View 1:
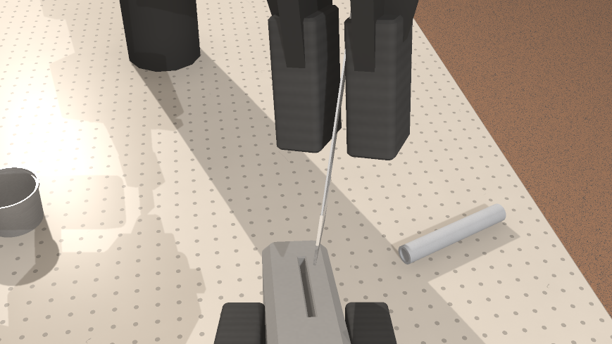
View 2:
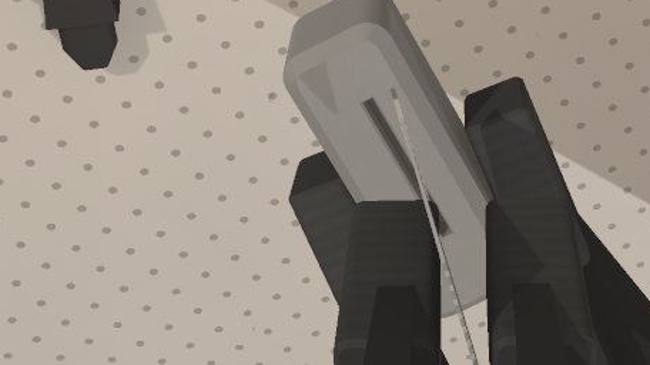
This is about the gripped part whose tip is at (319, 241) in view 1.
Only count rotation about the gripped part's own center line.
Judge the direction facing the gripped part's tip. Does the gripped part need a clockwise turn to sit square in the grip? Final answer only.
no
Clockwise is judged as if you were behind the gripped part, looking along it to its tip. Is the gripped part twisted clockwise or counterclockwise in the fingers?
counterclockwise
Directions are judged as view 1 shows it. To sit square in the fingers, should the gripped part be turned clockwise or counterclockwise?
clockwise
